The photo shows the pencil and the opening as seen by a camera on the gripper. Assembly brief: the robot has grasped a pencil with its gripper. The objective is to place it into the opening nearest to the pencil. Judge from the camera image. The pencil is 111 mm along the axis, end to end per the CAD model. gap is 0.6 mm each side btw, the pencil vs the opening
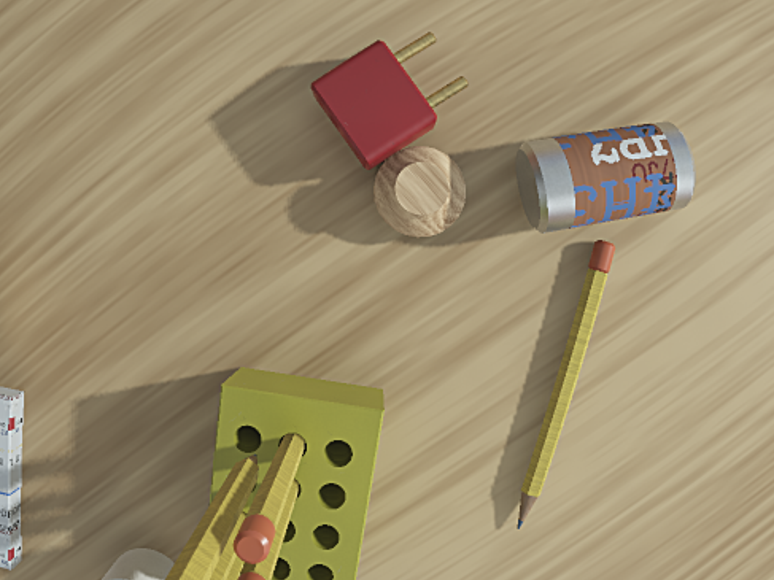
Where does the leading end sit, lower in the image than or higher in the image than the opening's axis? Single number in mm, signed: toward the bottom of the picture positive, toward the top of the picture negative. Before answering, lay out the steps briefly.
Leading end at (255, 455), opening at (247, 439)
Gap along the axis ≈ 8.2 mm
Pushed straight in, it lands at (259, 447)
Its miss has a component of 8.4 px toward the bottom of the picture
Scale that way ≈ 3.05 px/mm
Offset = 8.4 / 3.05 = 2.8 mm
Answer: 2.8
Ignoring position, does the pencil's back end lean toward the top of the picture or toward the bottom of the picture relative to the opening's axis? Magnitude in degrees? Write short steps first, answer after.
Leading end at (255, 455)
50 mm back along its center line: (220, 518)
If it were straight, that would be at (220, 515)
The difference has a component of 2.8 px toward the bottom of the picture
At about 3.91 px/mm, that's 2.8 / 3.91 = 0.7 mm
Its back end leans asin(0.7 / 50) = 1° that way, so its leading end points toward the top of the picture
Answer: down, 1°
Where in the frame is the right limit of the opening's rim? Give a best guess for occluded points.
(261, 439)
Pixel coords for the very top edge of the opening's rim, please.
(246, 425)
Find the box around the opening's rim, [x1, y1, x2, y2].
[233, 425, 261, 452]
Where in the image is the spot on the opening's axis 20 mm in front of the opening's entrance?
(235, 457)
